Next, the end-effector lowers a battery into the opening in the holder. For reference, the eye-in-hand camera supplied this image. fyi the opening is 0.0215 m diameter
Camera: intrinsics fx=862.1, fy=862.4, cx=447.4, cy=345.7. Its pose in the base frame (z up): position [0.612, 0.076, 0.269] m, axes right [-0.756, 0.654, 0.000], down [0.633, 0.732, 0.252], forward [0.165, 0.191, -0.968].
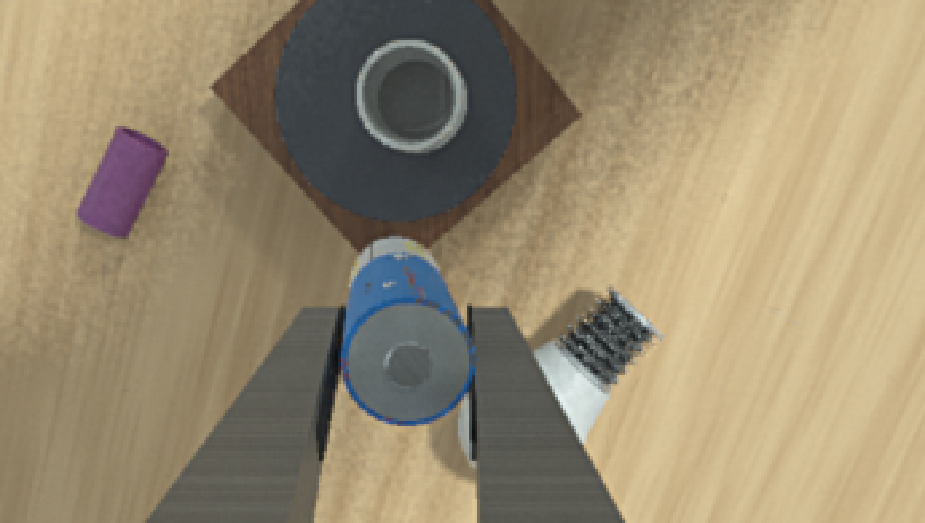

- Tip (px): [395, 282]
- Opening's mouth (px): [409, 95]
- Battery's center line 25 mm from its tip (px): [399, 304]
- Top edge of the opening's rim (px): [408, 46]
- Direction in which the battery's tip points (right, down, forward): [-0.09, -0.25, 0.96]
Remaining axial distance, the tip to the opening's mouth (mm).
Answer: Can't tell exactly when looking along the axis: probably 0 to 13 mm. A look from the side would help.
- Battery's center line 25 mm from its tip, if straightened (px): [388, 304]
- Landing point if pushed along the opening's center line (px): [396, 278]
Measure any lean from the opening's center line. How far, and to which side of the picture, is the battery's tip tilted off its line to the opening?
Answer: 5° to the left
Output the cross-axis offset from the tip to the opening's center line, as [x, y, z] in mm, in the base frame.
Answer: [-30.0, -29.5, 0.0]
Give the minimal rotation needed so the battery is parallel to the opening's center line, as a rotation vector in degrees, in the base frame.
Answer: [3, 4, 0]
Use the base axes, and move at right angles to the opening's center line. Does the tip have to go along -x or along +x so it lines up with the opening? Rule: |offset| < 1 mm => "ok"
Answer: -x
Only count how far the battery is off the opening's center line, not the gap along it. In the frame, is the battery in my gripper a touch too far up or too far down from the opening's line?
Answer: down
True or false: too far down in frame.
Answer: True
